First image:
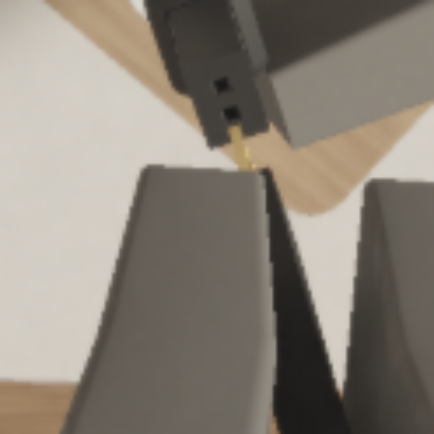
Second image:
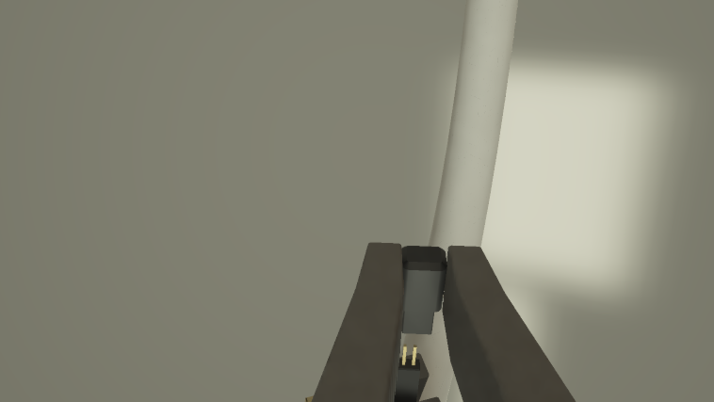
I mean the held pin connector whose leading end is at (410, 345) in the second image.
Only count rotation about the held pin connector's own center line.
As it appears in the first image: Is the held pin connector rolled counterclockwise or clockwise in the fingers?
Counterclockwise
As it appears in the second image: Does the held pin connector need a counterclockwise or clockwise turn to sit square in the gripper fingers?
Counterclockwise
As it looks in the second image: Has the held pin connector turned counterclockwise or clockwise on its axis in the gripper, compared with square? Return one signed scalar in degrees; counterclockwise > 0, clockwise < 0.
-20.9
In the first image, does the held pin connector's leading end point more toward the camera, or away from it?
Away
